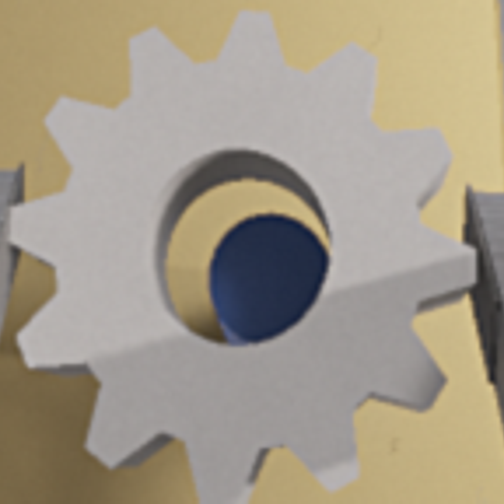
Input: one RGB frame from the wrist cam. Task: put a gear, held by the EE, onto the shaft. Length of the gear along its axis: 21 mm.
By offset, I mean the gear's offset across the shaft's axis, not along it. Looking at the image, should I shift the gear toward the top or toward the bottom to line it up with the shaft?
Shift it toward the bottom of the image.
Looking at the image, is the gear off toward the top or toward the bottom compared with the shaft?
It's off toward the top of the image.
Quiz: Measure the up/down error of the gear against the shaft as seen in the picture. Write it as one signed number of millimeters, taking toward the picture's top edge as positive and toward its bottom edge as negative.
+0.9 mm
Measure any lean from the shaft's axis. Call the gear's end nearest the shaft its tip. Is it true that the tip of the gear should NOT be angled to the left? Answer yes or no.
no
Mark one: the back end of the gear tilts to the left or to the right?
left
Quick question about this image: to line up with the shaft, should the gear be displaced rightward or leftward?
It should be displaced rightward.
